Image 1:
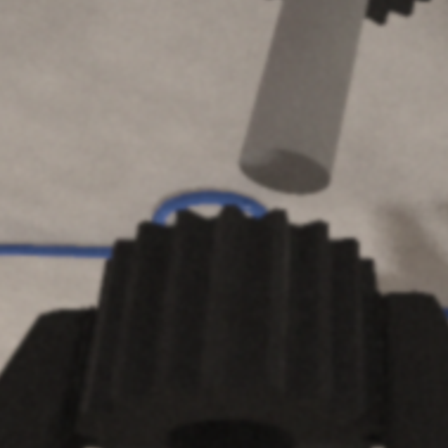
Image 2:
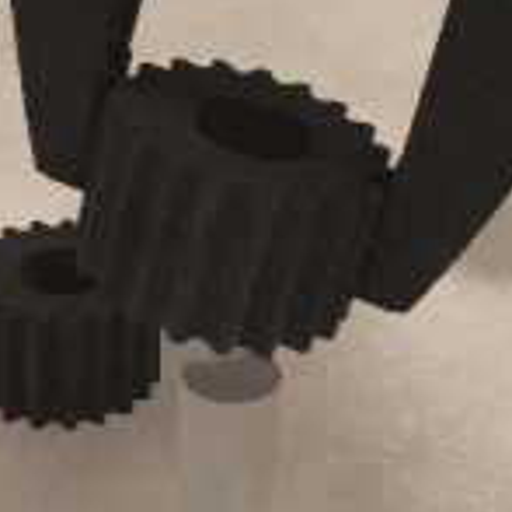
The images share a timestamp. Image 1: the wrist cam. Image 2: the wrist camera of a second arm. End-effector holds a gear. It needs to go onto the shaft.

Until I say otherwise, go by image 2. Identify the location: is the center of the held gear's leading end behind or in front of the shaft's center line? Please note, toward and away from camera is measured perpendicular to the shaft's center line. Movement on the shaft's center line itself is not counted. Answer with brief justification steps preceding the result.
Image 2: leading end at (210, 276), shaft at (231, 374)
Image 1: leading end at (242, 277), shaft at (284, 172)
Let g be the gap along the axis, d the offset away from image 2's camera, and s the offset to the right in image 2
s ≈ -3.3 mm
In image 2 it looks 12.8 mm out along the axis: 0.82 g + 0.57 d = 12.8
In image 1 it looks 15.6 mm out along the axis: 0.89 g - 0.38 d - 0.25 s = 15.6
Solving: g = 16.2 mm, d = -0.9 mm
Answer: in front

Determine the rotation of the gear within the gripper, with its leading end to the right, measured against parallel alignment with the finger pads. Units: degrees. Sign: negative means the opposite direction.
0

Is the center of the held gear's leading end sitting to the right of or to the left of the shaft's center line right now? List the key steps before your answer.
Leading end at (210, 276), shaft at (231, 374)
Gap along the axis ≈ 16.2 mm
Pushed straight on, it lands at (207, 377)
Its miss has a component of 24.0 px to the left
Scale that way ≈ 7.27 px/mm
Offset = 24.0 / 7.27 = 3.3 mm
Answer: left

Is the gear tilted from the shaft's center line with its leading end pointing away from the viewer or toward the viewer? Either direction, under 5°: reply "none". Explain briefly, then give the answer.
If it were straight, the gear would be seen about 58° from end-on
It's seen about 61° from end-on
Its tail end leans 61 - 58 = 3° away from the viewer, so its leading end points toward the viewer
Answer: none

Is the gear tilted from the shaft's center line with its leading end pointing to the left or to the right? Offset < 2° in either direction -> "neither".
left

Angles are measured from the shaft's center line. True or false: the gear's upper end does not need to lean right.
true

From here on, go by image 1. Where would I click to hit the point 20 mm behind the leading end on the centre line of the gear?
(232, 421)

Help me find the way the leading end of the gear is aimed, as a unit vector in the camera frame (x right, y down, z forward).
[0.00, -0.77, 0.64]

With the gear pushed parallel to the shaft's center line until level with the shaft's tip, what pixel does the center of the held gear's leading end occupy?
(267, 176)

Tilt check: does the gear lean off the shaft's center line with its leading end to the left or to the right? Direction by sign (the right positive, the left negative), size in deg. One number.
-9

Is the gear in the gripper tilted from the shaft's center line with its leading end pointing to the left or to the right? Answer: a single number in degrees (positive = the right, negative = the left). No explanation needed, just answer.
-9
